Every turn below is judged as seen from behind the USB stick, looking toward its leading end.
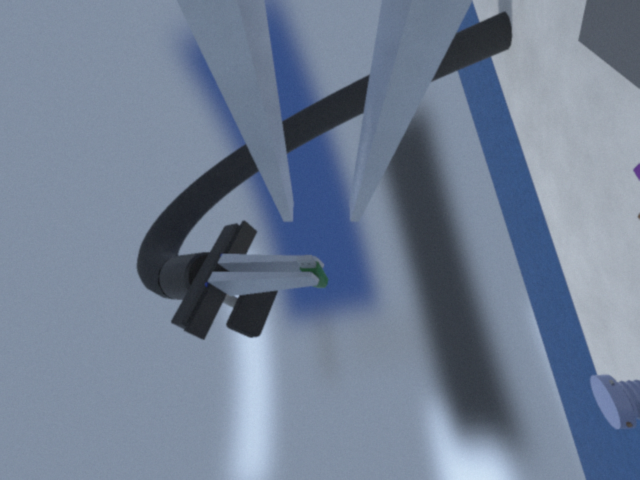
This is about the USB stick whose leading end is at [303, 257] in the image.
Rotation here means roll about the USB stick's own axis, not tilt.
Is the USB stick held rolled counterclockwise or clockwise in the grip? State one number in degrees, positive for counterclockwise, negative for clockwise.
-7
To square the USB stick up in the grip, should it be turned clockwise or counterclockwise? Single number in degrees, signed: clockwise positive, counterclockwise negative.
-7
